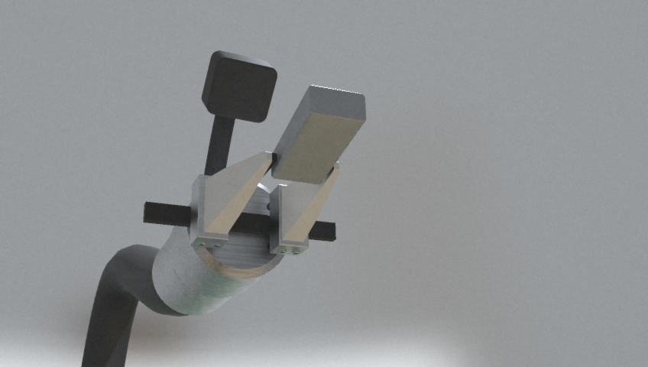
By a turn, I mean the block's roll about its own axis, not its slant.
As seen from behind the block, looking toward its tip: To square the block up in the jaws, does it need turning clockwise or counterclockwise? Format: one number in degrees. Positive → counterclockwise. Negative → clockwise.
-2

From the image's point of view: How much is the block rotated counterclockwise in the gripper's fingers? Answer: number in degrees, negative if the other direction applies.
-2

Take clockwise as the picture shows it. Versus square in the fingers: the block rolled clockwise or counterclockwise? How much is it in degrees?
Clockwise, 2 degrees

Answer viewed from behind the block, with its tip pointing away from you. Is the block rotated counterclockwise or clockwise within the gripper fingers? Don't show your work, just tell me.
Counterclockwise
